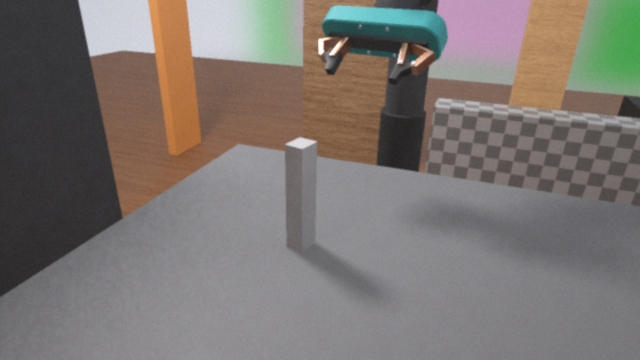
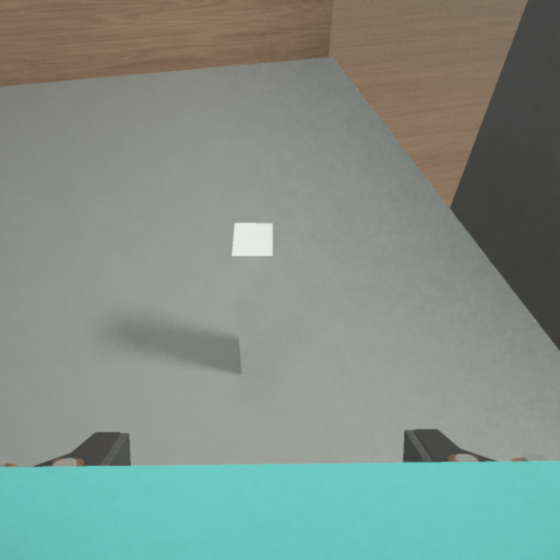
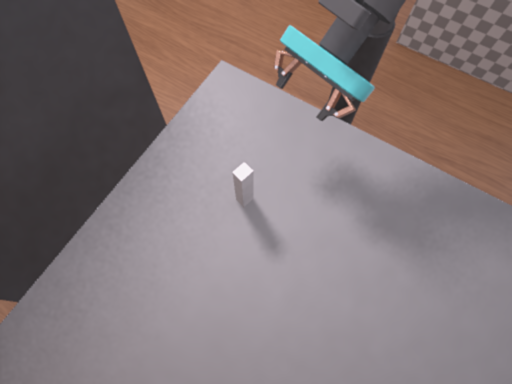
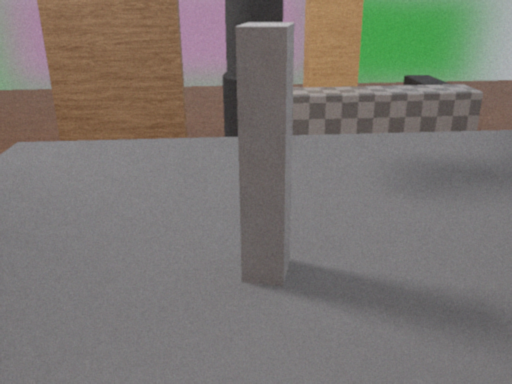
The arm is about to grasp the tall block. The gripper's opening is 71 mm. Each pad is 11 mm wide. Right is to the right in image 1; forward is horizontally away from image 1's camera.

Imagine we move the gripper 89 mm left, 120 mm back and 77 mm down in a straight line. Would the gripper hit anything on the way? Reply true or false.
true
